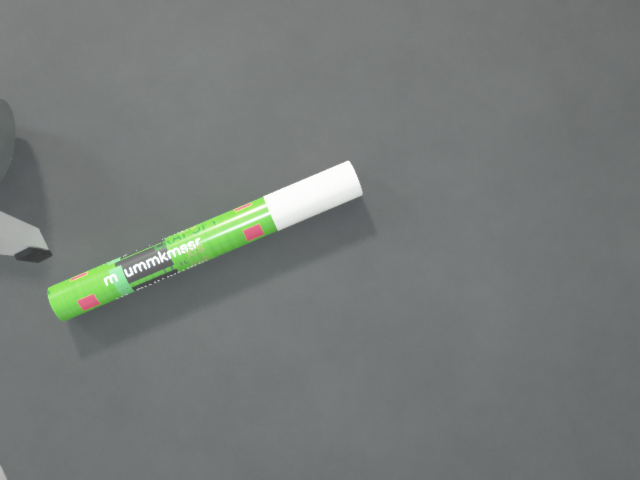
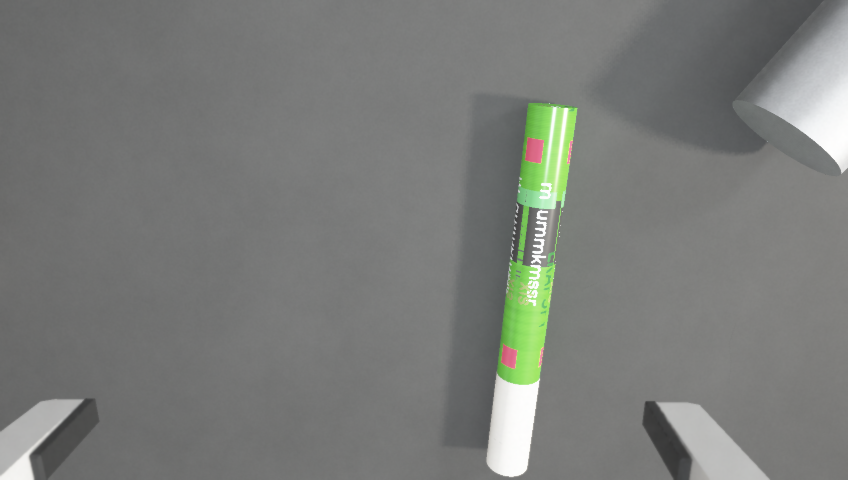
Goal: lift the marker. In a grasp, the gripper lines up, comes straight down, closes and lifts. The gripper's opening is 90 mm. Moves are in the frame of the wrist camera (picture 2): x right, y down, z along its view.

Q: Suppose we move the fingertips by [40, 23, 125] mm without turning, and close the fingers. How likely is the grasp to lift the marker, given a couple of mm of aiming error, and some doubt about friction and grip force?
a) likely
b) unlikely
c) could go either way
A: c

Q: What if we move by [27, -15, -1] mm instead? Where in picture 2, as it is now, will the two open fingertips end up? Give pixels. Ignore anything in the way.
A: [260, 321] and [809, 323]

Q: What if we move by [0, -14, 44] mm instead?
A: [197, 301] and [575, 302]

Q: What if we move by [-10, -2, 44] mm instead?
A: [156, 349] and [533, 351]

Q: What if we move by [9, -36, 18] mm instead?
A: [195, 200] and [658, 200]

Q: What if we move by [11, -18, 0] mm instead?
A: [167, 301] and [711, 303]
